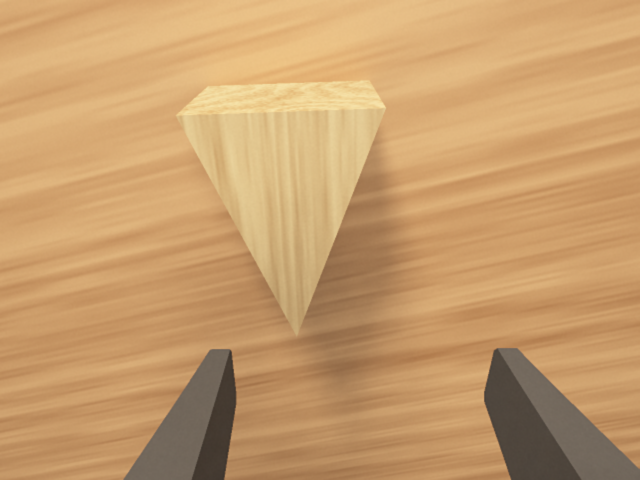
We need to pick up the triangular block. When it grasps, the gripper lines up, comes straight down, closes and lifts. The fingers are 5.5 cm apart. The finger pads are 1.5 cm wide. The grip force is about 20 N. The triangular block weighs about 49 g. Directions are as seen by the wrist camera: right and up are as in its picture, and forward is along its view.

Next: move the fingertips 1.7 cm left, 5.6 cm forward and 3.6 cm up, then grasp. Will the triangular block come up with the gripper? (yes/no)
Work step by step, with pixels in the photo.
Open fingertips: (215, 219) and (379, 218)
Their height above the table: 2.0 cm
Way in: clear.
The fingers overlap it by 2.1 cm from their tips.
Width at the pads: 3.1 cm
Once gripped, the pads press on it about 20° from head-on.
Weight: about 49 g
Center of mass: (290, 174), 1.6 cm horizontally from the middle of where it's gripped
The pads can hold that.
Answer: yes
